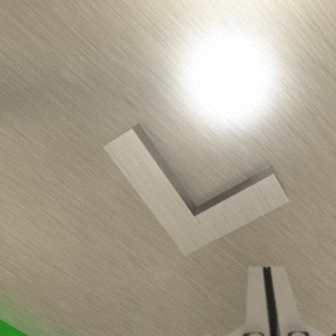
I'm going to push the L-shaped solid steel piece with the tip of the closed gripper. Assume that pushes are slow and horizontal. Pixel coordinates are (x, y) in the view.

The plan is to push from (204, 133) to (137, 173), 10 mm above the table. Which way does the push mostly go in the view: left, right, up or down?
left

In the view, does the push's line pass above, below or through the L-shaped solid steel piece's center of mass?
Above it

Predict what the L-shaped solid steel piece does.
It slides, and turns counterclockwise by about 25° (seen from above).
